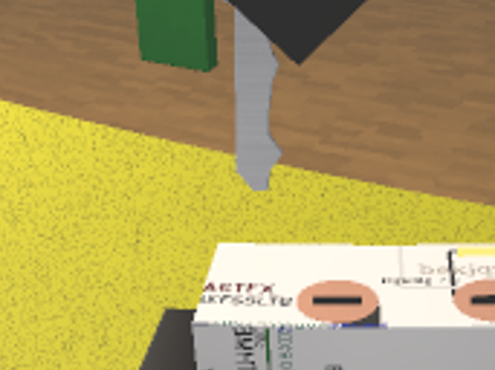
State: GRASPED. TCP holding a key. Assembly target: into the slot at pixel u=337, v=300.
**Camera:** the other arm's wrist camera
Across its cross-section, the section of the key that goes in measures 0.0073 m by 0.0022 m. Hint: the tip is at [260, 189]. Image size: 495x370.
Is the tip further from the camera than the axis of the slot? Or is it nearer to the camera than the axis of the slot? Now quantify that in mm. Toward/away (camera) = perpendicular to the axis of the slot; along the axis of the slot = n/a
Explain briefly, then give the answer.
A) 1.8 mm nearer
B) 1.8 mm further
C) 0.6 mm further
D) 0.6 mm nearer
Tip at [260, 189], slot at [337, 300]
Gap along the axis ≈ 19.7 mm
Pushed straight in, it lands at [266, 297]
Its miss has a component of 5.9 px further from the camera
Scale that way ≈ 3.22 px/mm
Offset = 5.9 / 3.22 = 1.8 mm
=> B
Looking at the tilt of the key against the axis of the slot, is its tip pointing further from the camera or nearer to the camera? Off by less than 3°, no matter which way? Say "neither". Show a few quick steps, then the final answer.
If it were straight, the key would be seen about 65° from end-on
It's seen about 81° from end-on
Its tail end leans 81 - 65 = 16° further from the camera, so its tip points nearer to the camera
=> nearer
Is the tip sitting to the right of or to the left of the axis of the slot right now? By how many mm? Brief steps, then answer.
Tip at [260, 189], slot at [337, 300]
Gap along the axis ≈ 19.7 mm
Pushed straight in, it lands at [266, 297]
Its miss has a component of 70.4 px to the left
Scale that way ≈ 6.22 px/mm
Offset = 70.4 / 6.22 = 11.3 mm
=> left, 11.3 mm
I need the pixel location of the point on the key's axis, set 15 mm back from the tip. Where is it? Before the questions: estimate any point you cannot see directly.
[259, 92]
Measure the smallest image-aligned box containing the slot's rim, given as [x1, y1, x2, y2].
[312, 296, 362, 305]
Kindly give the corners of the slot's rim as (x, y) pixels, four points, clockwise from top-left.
[313, 296], [362, 296], [361, 305], [312, 305]
